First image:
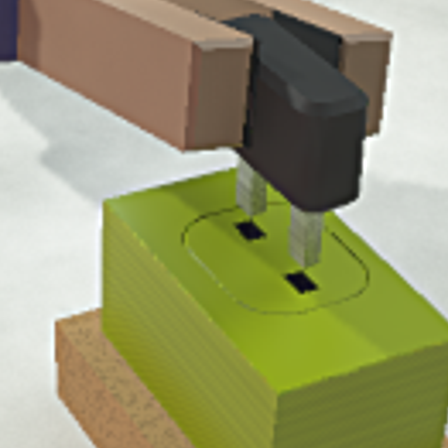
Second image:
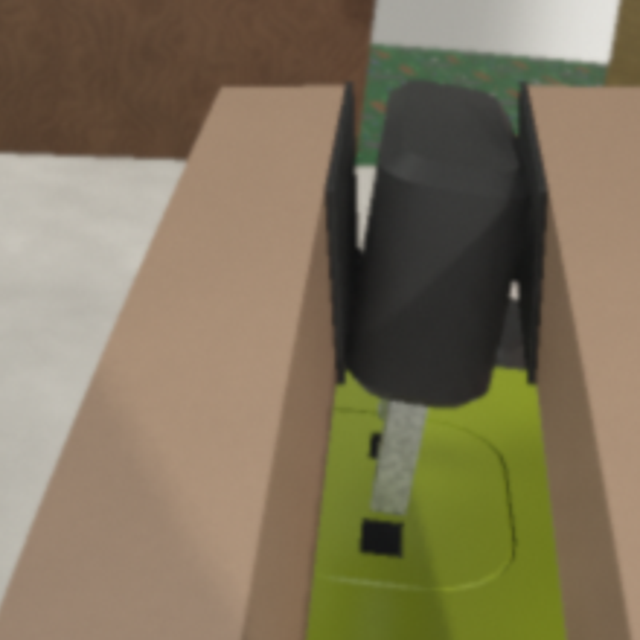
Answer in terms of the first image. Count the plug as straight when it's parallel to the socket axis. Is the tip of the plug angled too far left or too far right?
Too far right
